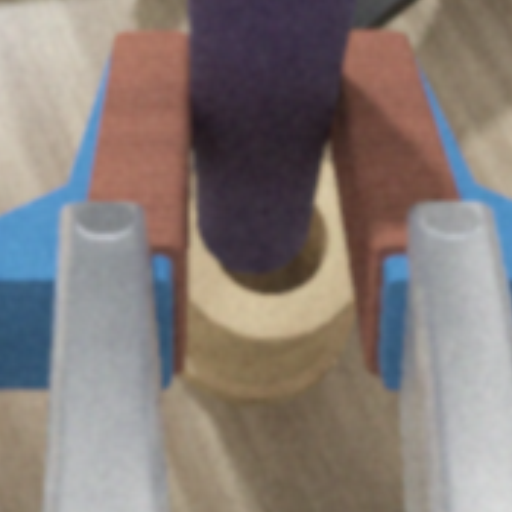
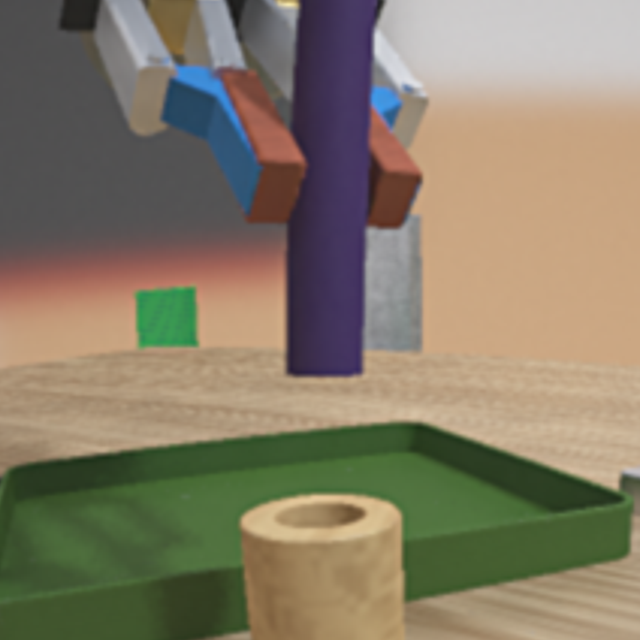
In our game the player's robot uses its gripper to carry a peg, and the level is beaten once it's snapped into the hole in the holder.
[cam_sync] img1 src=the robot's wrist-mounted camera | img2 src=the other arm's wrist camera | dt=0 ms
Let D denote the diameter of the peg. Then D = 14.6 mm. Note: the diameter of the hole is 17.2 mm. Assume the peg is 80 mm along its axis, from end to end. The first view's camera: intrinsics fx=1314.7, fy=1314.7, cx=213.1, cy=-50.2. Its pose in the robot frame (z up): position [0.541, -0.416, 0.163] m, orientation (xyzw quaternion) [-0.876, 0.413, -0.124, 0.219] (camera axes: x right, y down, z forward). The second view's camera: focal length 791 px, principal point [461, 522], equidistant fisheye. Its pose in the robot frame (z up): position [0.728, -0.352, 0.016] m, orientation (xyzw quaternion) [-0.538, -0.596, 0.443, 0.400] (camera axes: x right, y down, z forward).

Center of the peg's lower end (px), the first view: [253, 217]

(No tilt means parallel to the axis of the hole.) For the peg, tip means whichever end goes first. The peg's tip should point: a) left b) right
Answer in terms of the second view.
b

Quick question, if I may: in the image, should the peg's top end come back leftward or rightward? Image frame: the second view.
It should come back 2.0° leftward.
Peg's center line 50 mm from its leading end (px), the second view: [331, 106]
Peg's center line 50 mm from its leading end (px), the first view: [267, 49]
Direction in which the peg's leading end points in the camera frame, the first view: [0.00, 0.49, 0.87]
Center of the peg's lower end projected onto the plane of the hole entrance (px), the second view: [329, 505]

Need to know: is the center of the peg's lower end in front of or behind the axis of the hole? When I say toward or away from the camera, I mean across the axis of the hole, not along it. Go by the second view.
Behind

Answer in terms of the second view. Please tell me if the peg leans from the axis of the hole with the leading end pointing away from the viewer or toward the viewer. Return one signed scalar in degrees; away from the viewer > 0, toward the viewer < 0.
-0.5
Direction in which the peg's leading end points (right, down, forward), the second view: [-0.03, 0.96, 0.27]
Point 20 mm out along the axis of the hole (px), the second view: [315, 406]
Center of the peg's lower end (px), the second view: [324, 373]
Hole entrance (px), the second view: [320, 515]
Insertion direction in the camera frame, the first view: [-0.04, 0.49, 0.87]
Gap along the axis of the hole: 25 mm

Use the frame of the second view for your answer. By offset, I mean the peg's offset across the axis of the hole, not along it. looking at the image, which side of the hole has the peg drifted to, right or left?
right
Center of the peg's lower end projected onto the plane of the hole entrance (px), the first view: [242, 271]
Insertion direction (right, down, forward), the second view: [0.00, 0.96, 0.29]
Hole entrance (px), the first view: [269, 236]
